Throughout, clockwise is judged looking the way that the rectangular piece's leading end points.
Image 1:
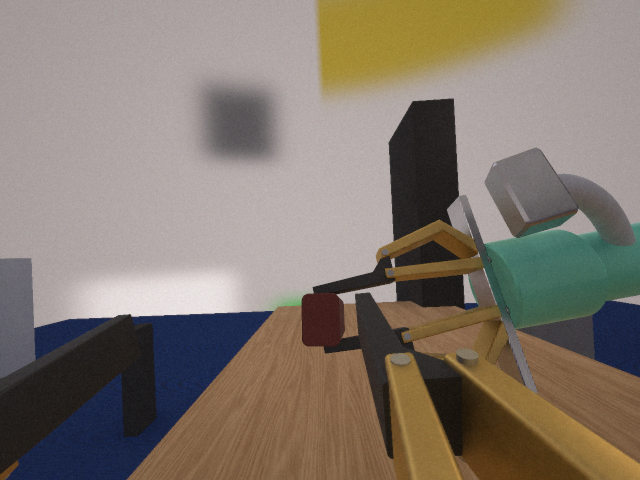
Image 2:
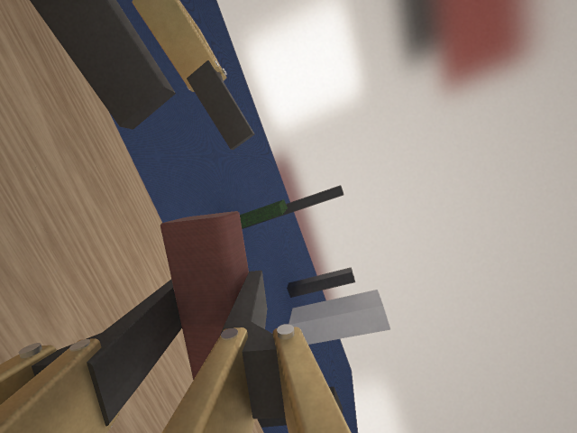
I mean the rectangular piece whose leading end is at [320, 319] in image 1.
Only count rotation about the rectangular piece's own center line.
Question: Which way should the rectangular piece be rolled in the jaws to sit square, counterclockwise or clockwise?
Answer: clockwise

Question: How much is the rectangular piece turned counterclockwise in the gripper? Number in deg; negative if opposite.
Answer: +10
